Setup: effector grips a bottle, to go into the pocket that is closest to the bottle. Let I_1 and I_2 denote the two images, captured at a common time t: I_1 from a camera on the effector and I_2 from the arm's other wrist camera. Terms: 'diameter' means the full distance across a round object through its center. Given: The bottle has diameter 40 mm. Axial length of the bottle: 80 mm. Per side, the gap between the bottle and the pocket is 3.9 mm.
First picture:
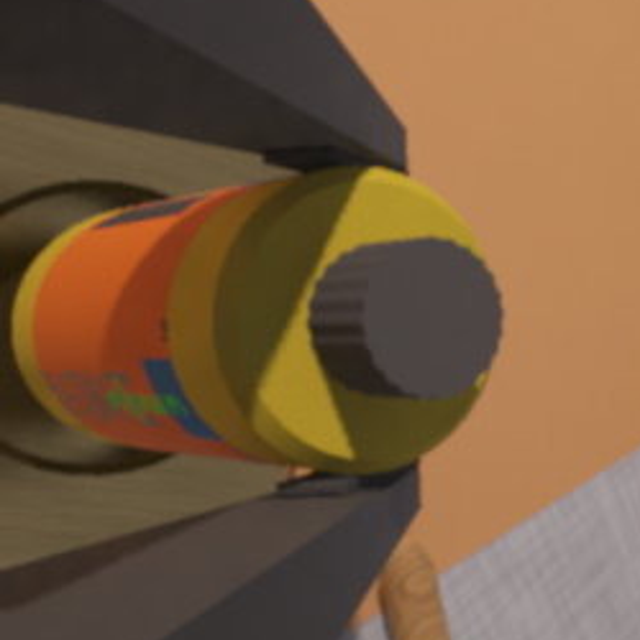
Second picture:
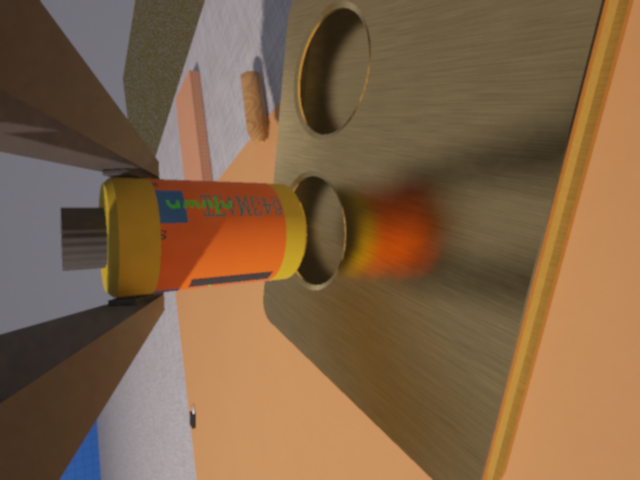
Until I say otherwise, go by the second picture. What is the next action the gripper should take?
It's lined up and straight, so guide it straight in.
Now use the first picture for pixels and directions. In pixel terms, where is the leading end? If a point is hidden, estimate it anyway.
(150,327)
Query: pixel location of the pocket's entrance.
(111,327)
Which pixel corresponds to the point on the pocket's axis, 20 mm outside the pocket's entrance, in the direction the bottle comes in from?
(162,324)
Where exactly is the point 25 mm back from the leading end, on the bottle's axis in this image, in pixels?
(221,324)
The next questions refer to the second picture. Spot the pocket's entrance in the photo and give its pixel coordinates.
(309,230)
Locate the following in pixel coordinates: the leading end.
(283,231)
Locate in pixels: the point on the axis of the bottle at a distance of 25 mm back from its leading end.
(228,233)
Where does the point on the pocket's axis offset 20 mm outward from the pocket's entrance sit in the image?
(268,232)
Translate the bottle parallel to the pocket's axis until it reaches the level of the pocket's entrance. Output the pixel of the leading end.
(307,230)
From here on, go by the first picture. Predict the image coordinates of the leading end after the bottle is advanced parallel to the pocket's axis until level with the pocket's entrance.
(121,328)
